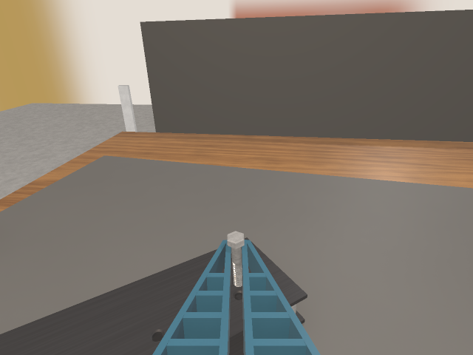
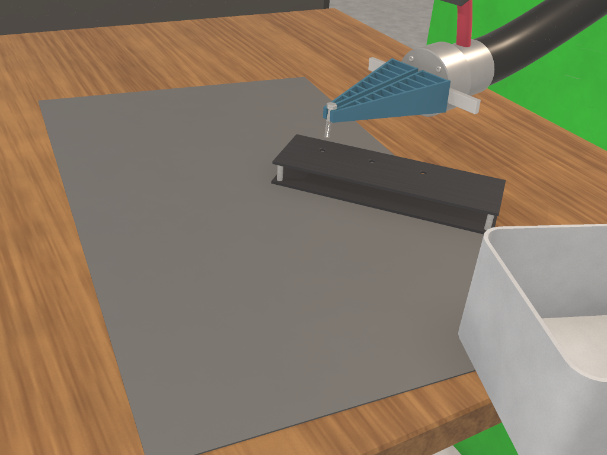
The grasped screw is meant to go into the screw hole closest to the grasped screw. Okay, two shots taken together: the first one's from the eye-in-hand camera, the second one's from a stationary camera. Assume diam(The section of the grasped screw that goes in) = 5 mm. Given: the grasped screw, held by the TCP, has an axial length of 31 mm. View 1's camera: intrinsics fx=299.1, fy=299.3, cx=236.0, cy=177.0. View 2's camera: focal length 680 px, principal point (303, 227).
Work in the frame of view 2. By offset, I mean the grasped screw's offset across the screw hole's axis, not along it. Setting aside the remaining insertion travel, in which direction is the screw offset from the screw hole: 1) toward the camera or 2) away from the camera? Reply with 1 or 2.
2
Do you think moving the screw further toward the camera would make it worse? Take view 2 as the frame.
No
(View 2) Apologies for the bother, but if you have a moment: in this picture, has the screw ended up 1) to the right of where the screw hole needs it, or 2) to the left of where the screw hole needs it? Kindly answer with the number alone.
1
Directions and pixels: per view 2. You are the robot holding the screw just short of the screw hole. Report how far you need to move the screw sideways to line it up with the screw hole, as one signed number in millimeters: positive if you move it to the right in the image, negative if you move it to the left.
-2.5 mm
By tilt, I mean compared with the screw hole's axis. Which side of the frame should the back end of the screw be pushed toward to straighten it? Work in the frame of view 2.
Left
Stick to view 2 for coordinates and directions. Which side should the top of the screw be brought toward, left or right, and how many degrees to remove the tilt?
Left, 3°
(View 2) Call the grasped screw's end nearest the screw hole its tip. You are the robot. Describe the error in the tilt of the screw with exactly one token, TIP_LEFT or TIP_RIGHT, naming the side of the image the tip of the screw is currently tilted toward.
TIP_LEFT
